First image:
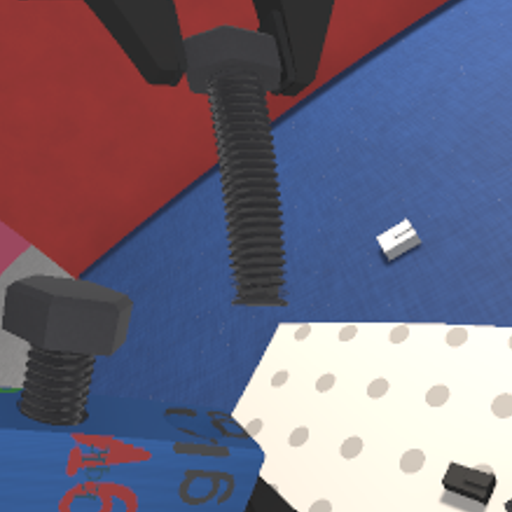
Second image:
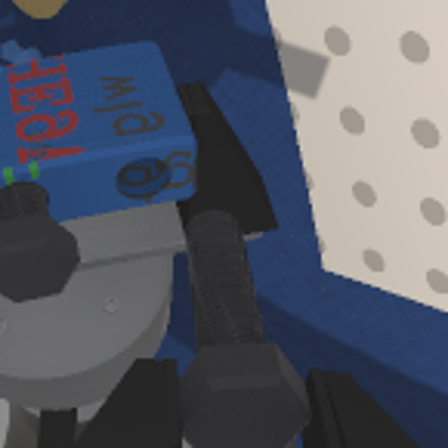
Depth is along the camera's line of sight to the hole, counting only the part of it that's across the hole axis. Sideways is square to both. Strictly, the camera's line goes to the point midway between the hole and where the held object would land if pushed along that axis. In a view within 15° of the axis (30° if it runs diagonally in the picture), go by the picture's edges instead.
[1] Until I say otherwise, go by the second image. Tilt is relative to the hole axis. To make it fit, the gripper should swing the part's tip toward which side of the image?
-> Left

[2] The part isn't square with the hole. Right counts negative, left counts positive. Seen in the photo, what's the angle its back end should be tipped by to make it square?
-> -6°

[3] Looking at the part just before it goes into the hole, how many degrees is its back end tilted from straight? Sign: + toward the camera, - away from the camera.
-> +18°

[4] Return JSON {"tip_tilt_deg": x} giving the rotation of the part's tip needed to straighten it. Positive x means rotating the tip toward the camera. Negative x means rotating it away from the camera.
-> {"tip_tilt_deg": 18}

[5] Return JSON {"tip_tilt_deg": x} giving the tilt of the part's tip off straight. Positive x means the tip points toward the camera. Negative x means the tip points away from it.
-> {"tip_tilt_deg": -18}

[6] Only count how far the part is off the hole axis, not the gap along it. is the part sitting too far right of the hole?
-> yes

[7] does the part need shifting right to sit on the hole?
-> no

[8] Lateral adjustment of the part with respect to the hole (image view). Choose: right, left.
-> Left

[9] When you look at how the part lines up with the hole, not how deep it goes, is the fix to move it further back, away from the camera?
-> Yes
